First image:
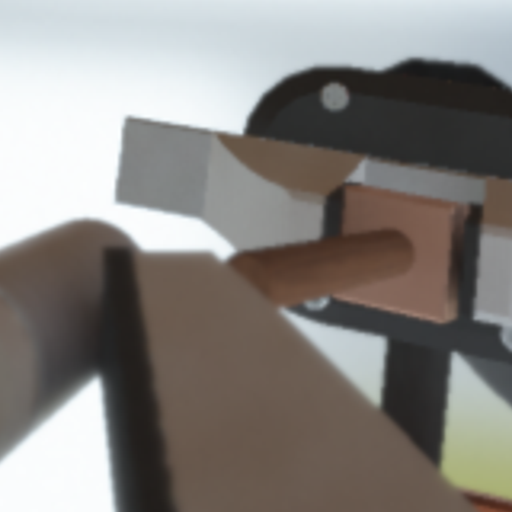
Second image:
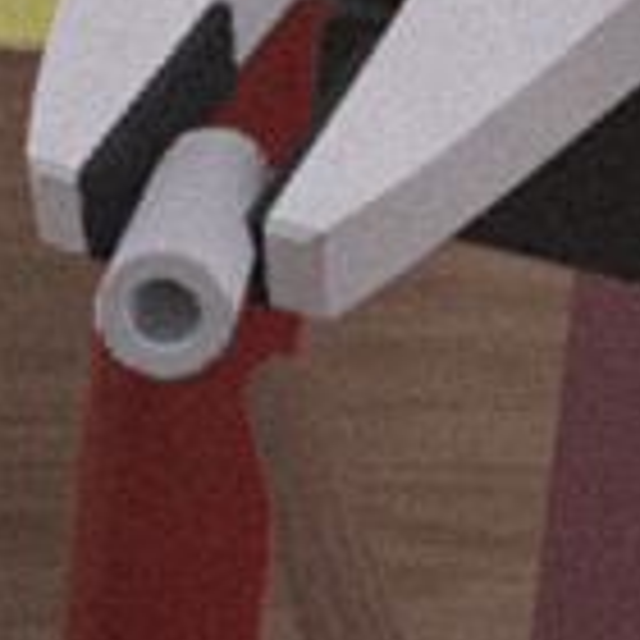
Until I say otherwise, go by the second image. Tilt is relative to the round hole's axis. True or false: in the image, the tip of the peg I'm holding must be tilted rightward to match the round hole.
True
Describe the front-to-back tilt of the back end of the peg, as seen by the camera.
Leaning toward the camera
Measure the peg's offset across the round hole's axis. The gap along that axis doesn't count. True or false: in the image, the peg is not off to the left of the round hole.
True
